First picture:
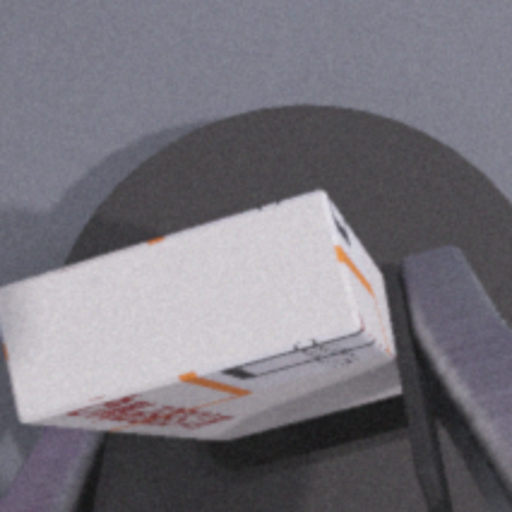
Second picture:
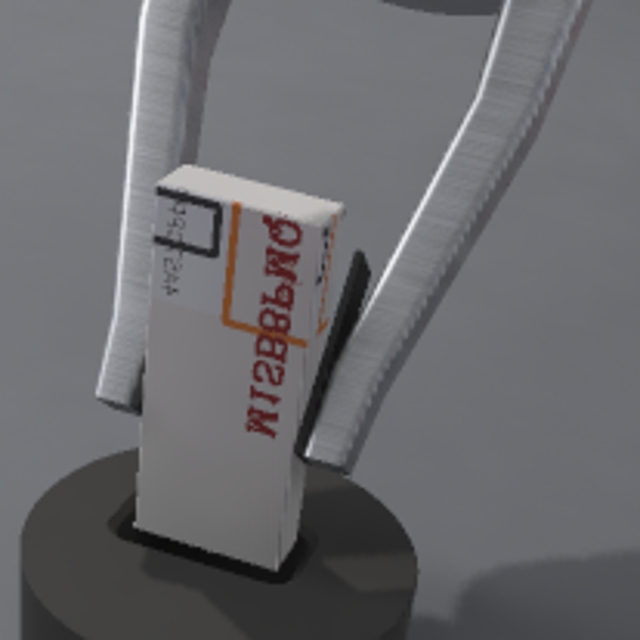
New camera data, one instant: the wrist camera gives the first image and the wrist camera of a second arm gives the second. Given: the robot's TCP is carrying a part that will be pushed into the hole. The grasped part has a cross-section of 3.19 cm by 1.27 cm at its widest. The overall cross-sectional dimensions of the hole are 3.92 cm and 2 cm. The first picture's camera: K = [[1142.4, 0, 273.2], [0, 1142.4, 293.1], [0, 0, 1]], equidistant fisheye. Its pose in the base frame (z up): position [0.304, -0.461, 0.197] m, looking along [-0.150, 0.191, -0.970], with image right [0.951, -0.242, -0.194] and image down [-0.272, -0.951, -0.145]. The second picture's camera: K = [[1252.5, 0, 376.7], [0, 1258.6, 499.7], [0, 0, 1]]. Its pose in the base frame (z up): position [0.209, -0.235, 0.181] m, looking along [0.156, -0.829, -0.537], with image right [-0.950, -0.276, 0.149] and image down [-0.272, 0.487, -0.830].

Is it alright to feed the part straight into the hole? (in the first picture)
Yes. It's lined up and straight, so slide it straight in.
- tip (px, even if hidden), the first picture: [312, 374]
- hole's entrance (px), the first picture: [320, 380]
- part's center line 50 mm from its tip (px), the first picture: [234, 339]
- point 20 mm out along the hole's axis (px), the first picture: [296, 370]
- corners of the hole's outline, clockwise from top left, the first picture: [182, 351], [428, 282], [463, 410], [213, 477]
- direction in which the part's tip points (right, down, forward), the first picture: [0.20, 0.14, 0.97]
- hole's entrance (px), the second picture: [214, 531]
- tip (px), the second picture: [216, 535]
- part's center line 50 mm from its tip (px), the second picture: [238, 320]
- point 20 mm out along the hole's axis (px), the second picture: [222, 451]
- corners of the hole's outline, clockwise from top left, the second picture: [149, 484], [316, 533], [285, 583], [108, 530]
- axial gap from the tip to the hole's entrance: 0.3 mm
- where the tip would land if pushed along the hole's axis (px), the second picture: [215, 536]
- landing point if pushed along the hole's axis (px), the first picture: [312, 374]
